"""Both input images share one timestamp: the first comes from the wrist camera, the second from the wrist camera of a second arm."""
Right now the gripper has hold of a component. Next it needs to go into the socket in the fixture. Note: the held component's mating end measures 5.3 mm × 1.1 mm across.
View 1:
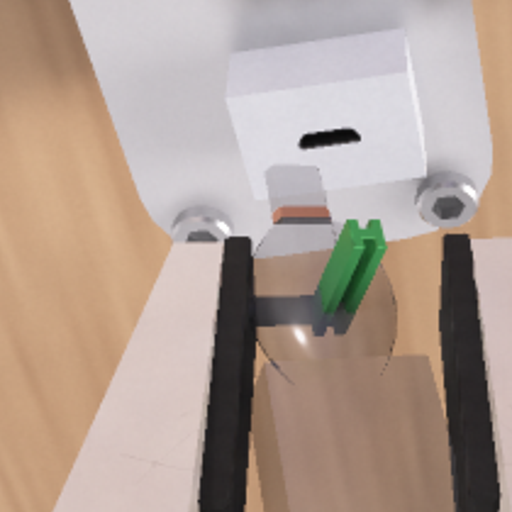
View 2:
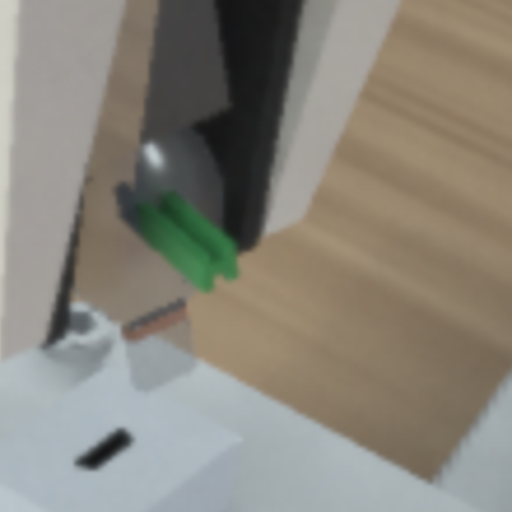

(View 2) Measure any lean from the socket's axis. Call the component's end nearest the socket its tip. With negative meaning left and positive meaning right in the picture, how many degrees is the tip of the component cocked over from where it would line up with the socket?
16°
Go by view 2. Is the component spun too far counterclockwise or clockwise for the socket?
Clockwise
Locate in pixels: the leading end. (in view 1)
(293, 168)
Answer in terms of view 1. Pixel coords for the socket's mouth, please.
(328, 138)
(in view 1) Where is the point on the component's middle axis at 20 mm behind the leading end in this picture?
(335, 367)
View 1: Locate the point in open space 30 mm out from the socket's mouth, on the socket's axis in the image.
(326, 390)
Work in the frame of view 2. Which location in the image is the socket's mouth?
(105, 450)
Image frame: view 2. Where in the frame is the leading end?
(168, 377)
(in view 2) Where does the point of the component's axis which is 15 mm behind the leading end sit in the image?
(135, 205)
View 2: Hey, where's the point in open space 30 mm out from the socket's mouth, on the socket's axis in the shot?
(156, 101)
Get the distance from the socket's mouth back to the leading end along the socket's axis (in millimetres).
7.0
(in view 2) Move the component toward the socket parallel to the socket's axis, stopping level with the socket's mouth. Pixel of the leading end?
(156, 450)
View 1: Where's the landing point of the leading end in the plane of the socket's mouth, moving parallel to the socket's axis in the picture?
(295, 120)
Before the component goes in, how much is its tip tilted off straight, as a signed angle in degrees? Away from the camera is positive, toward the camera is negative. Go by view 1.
-12°
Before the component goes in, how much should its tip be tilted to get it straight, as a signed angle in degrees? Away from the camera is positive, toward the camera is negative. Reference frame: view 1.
+12°
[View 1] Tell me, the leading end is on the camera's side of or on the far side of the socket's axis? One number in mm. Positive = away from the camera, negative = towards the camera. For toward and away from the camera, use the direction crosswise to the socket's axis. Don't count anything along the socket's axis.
-2.1
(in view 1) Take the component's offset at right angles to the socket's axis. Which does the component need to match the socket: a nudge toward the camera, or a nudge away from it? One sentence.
It needs a nudge away from the camera.
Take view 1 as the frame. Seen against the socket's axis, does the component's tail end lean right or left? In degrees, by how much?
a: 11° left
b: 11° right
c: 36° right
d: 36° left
b
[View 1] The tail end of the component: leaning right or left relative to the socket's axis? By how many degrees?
11° right
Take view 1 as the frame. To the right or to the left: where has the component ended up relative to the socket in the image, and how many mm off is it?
To the left, 3.2 mm
